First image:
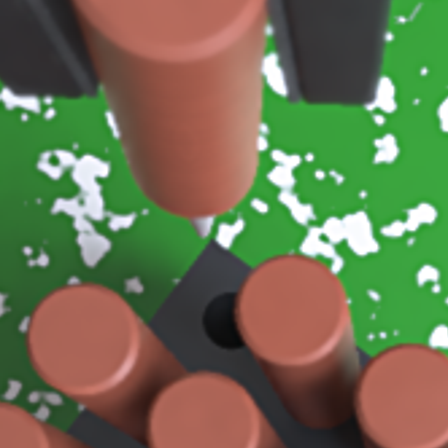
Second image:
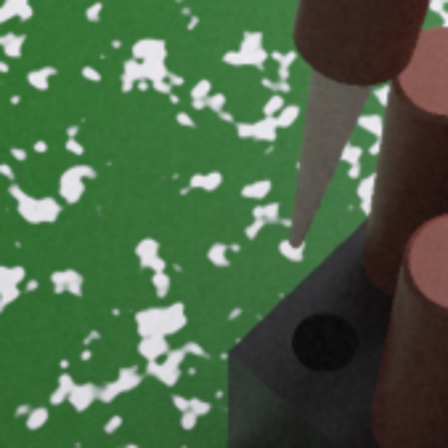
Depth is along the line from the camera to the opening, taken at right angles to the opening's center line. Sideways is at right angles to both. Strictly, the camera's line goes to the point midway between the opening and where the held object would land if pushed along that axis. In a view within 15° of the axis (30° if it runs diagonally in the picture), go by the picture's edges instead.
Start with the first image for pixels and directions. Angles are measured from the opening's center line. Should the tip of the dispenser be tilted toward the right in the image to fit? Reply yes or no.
yes
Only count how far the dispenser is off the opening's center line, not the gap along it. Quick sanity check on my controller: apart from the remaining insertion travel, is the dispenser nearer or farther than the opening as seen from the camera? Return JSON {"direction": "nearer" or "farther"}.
{"direction": "farther"}
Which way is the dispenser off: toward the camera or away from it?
Away from the camera, 6.1 mm.
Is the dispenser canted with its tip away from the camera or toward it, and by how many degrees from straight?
Tip away from the camera, 10.1°
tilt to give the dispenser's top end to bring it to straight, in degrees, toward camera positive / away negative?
-10.1°
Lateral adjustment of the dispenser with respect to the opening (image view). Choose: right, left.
Left
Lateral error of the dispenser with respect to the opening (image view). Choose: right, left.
Right
